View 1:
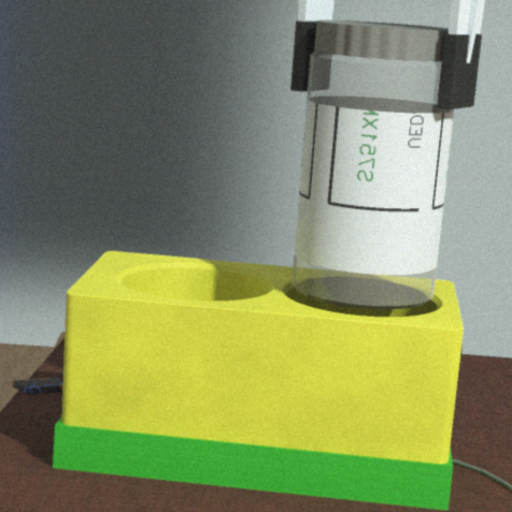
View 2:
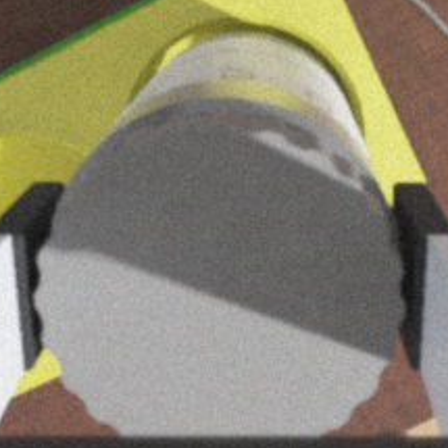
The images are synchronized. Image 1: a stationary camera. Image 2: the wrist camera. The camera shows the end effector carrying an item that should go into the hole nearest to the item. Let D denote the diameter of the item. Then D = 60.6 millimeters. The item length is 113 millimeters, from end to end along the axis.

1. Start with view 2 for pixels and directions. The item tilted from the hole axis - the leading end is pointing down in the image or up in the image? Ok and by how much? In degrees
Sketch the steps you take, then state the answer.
Leading end at (243, 139)
50 mm back along its center line: (236, 190)
If it were straight, that would be at (236, 191)
The difference has a component of 1.3 px up in the image
At about 4.23 px/mm, that's 1.3 / 4.23 = 0.3 mm
Its back end leans asin(0.3 / 50) = 0° that way
So: 0°
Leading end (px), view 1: (361, 292)
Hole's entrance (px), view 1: (361, 295)
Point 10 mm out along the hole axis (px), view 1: (364, 273)
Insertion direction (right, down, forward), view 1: [-0.06, 0.96, 0.26]
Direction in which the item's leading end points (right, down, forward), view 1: [-0.06, 0.97, 0.25]
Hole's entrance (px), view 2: (244, 138)
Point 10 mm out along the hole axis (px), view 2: (243, 147)
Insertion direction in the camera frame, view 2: [0.00, -0.30, 0.95]
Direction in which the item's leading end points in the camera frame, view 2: [0.00, -0.30, 0.95]
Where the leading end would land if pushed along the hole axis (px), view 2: (244, 138)
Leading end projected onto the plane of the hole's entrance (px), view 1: (361, 295)
